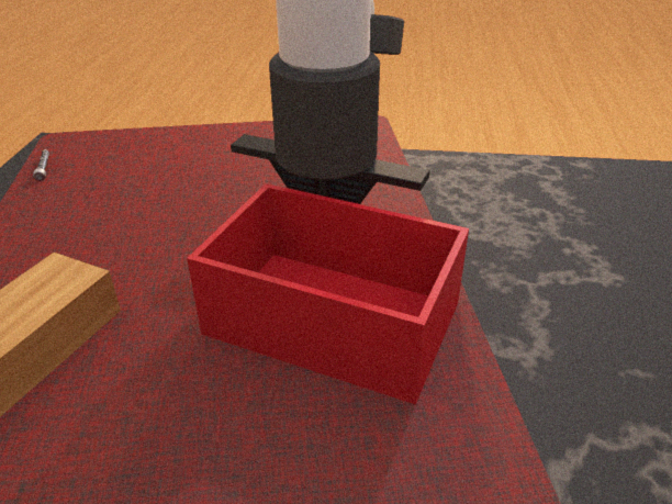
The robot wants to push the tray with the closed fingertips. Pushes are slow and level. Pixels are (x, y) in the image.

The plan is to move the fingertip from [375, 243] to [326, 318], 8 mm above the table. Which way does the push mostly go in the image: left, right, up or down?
down

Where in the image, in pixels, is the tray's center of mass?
[332, 290]

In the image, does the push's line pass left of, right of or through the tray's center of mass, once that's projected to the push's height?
Through it

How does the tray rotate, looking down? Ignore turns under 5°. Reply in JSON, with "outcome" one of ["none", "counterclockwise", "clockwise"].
{"outcome": "none"}
